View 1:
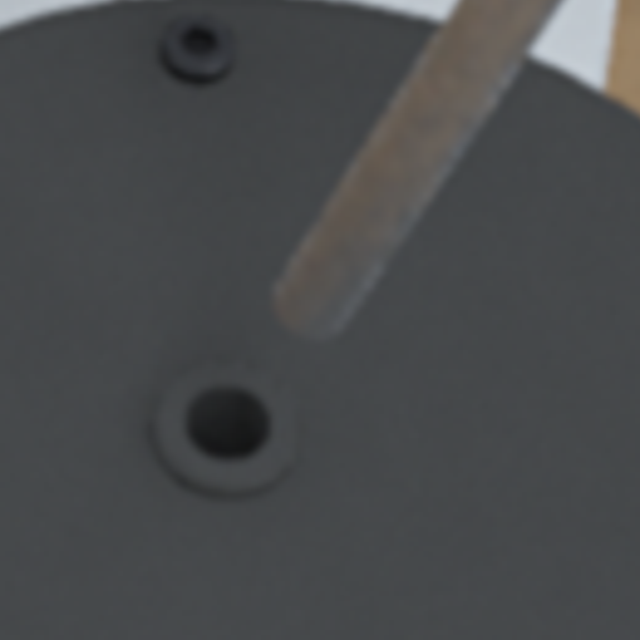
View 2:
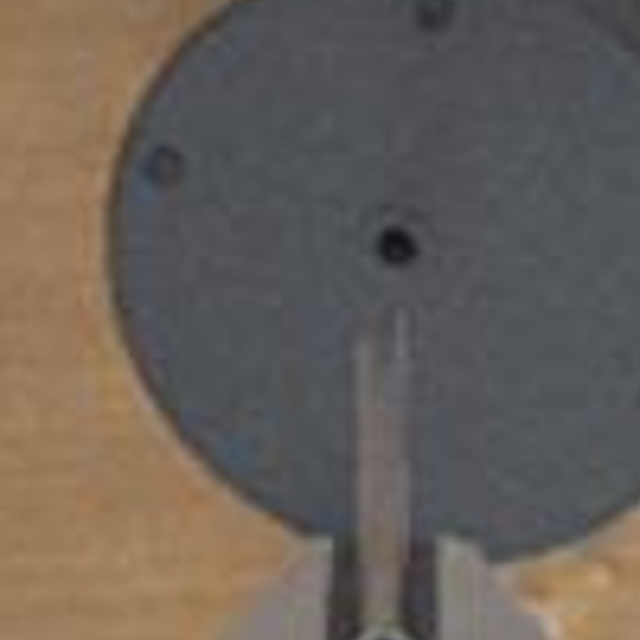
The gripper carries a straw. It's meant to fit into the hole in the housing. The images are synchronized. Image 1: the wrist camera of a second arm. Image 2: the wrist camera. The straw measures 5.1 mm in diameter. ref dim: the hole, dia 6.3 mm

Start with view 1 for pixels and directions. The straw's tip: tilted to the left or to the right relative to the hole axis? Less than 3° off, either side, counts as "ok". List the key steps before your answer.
Tip at (310, 305)
20 mm back along its center line: (428, 125)
If it were straight, that would be at (357, 118)
The difference has a component of 71.0 px to the right
At about 16.86 px/mm, that's 71.0 / 16.86 = 4.2 mm
Its rear end leans asin(4.2 / 20) = 12° that way, so its tip points to the left
=> Left
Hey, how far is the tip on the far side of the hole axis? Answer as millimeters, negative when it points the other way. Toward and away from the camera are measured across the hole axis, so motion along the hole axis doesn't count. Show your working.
View 1: tip at (310, 305), hole at (227, 423)
View 2: tip at (383, 319), hole at (395, 248)
Let g be the gap along the axis, d the offset away from view 1's camera, and s the offset to the right in view 1
s ≈ 3.6 mm
In view 1 it looks 8.5 mm out along the axis: 0.53 g + 0.85 d - 0.01 s = 8.5
In view 2 it looks 8.4 mm out along the axis: 0.37 g - 0.92 d - 0.13 s = 8.4
Solving: g = 19.2 mm, d = -1.9 mm
=> -1.9
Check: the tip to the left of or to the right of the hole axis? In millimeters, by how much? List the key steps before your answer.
Tip at (310, 305), hole at (227, 423)
Gap along the axis ≈ 19.1 mm
Pushed straight in, it lands at (271, 457)
Its miss has a component of 50.8 px to the right
Scale that way ≈ 14.26 px/mm
Offset = 50.8 / 14.26 = 3.6 mm
=> Right, 3.6 mm
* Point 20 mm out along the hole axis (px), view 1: (263, 262)
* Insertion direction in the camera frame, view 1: [-0.01, 0.42, 0.91]
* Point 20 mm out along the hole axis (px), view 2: (363, 297)
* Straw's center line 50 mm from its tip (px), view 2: (383, 508)
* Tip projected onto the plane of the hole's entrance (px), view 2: (413, 271)
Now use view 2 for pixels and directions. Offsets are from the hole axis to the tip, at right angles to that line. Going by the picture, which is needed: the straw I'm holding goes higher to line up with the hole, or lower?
higher
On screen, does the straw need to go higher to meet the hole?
Yes
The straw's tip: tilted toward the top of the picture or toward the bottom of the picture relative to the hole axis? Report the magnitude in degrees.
Up, 2°
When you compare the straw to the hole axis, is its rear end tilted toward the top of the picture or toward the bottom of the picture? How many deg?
Down, 2°
